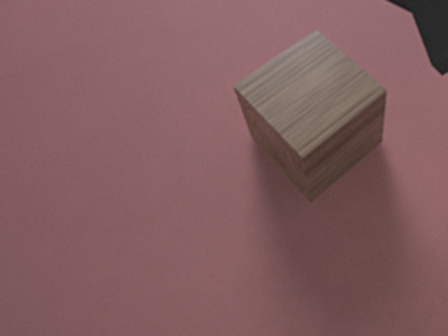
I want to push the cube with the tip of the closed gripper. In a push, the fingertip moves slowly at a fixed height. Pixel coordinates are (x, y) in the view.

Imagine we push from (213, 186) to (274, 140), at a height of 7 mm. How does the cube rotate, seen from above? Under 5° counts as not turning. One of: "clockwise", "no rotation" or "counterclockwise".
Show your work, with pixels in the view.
In the view, it goes mostly right.
The center of mass is at (313, 116). Projected to the push's height, it's at (315, 130).
The push's line passes above the center of mass.
Pushing right, above the center of mass, turns it clockwise.
Answer: clockwise
